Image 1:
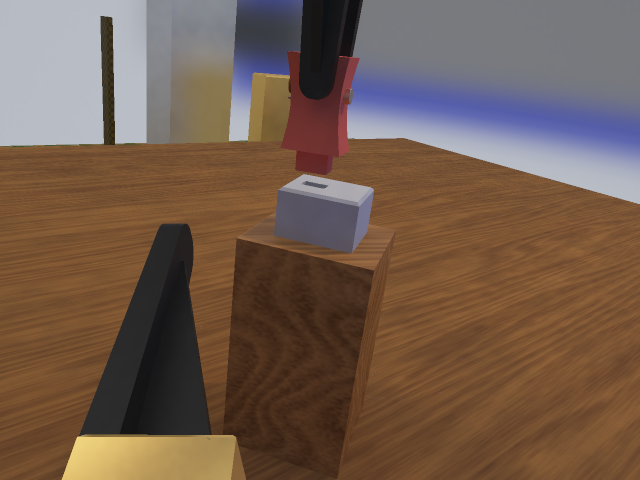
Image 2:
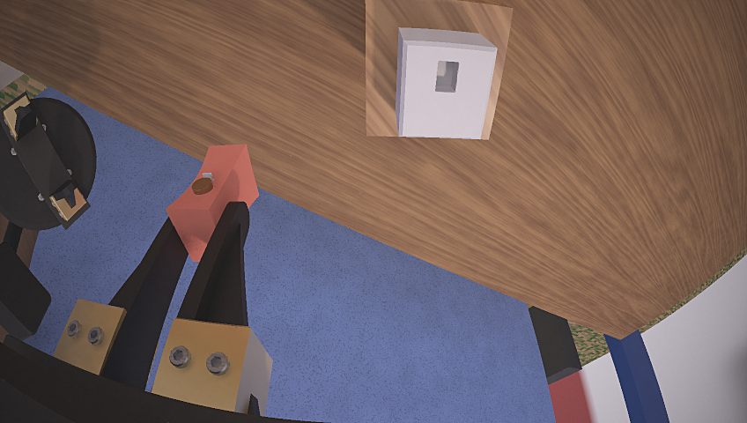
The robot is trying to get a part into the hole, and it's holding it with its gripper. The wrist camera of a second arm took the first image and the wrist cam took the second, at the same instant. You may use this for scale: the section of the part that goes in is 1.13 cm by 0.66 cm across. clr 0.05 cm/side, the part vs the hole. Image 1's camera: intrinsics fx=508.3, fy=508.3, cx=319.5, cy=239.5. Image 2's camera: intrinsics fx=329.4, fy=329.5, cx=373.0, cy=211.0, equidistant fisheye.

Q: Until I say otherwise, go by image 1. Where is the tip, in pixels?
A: [313, 170]
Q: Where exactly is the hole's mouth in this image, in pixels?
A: [314, 184]
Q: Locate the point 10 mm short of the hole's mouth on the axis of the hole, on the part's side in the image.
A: [317, 165]
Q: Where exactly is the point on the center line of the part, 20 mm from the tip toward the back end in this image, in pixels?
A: [318, 112]
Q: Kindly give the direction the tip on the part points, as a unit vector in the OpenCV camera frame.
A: [-0.09, 0.93, 0.36]
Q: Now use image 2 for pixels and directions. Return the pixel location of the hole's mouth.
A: [446, 77]
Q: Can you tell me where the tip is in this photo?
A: [241, 159]
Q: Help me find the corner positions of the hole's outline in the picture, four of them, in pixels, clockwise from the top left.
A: [438, 60], [458, 62], [455, 92], [435, 91]
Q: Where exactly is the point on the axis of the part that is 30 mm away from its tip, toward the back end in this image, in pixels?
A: [209, 217]
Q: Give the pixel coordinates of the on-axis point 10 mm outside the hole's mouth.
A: [452, 87]
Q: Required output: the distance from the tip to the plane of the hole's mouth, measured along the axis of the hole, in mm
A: 24.8 mm
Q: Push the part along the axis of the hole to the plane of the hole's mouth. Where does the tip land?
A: [260, 124]
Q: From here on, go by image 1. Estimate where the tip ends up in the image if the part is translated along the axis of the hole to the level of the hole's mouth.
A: [305, 237]
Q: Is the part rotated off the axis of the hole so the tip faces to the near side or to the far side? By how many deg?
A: 0°
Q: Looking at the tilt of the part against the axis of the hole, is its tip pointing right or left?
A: Right
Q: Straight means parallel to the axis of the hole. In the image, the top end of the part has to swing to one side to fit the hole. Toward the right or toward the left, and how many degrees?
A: Toward the right, 2°
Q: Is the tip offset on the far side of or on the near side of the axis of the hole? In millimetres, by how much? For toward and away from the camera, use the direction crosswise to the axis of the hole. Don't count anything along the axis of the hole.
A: Near side, 75.7 mm
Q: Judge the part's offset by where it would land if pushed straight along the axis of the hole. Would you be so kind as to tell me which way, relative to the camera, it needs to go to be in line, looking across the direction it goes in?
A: Away from the camera
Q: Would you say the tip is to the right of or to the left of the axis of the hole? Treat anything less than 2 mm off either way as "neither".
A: neither
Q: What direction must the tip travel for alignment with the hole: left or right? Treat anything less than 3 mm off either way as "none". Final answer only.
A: none
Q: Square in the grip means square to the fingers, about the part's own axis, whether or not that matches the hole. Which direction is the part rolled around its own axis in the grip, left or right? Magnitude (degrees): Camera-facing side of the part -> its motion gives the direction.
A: 0°
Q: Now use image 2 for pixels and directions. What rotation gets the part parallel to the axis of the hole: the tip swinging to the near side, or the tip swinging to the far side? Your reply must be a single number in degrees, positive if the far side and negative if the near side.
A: -1
